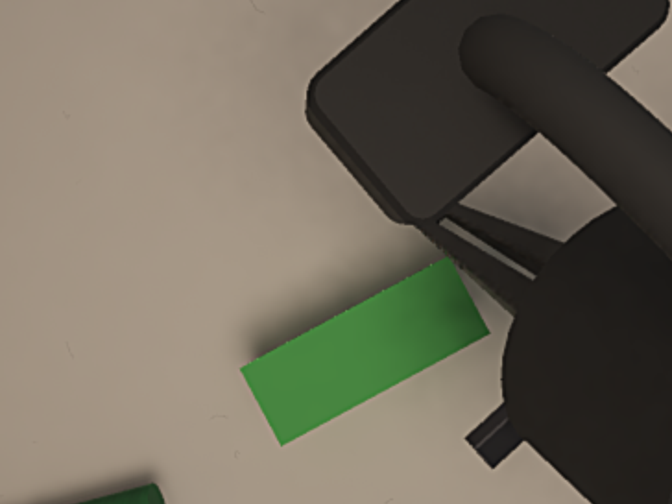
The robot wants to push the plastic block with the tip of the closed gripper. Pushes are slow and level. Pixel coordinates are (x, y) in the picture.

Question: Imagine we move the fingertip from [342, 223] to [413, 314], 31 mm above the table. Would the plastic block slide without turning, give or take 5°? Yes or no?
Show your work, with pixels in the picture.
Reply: In the picture, it goes mostly down.
The center of mass is at [363, 348].
The push's line passes right of the center of mass.
Pushing down, right of the center of mass, turns it clockwise.
Answer: No
